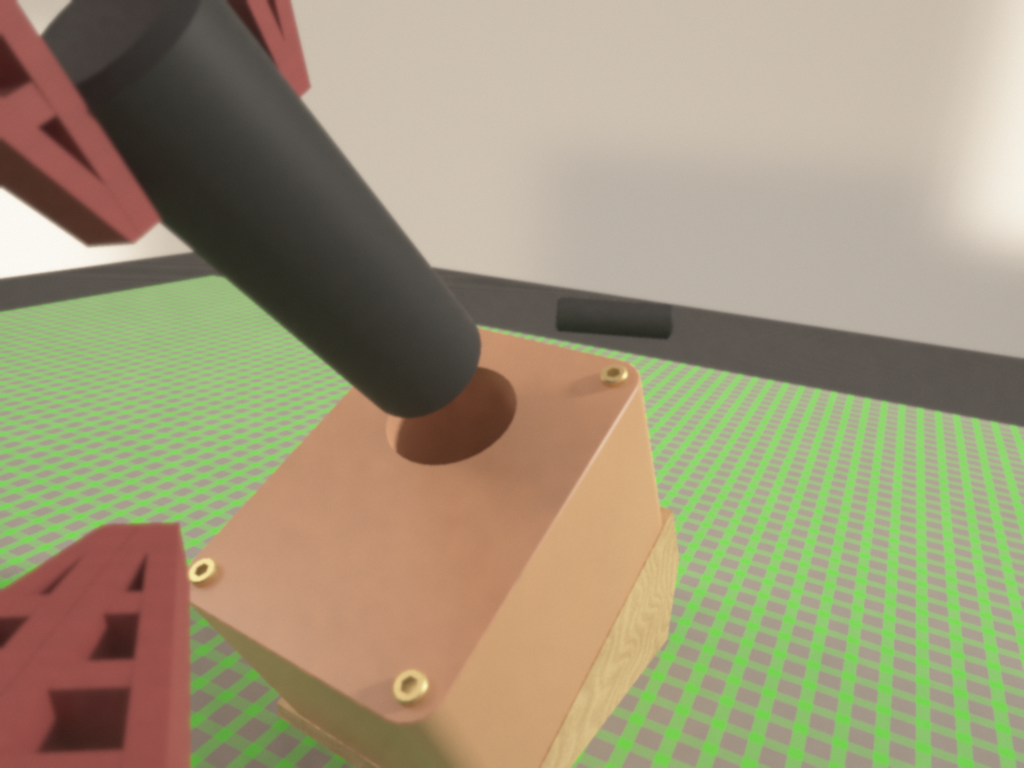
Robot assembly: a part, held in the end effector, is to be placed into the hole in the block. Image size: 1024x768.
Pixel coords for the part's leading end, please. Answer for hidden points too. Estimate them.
(427, 364)
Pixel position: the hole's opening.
(450, 412)
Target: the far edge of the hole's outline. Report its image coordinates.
(434, 372)
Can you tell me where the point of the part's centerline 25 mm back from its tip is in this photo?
(357, 292)
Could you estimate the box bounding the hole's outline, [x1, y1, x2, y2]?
[386, 366, 516, 465]
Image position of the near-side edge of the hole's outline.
(469, 458)
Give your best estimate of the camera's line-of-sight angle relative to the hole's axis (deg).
47
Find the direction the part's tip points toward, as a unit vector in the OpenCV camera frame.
[0.37, 0.46, 0.81]
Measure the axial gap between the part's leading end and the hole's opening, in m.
0.0133
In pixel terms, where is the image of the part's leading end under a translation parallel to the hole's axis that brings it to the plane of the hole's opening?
(446, 412)
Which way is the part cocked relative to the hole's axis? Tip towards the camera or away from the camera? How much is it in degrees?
12° away
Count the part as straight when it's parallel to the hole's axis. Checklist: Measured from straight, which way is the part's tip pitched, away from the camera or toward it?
The tip is pitched 12° away from the camera.
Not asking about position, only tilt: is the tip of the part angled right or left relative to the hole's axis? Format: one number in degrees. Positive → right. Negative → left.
14
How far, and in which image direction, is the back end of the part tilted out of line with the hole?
14° to the left
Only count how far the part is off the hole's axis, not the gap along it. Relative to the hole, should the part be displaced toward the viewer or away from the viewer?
Toward the viewer
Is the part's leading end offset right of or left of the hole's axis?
Left
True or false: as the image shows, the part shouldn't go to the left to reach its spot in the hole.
True
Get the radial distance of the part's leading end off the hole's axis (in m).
0.0010
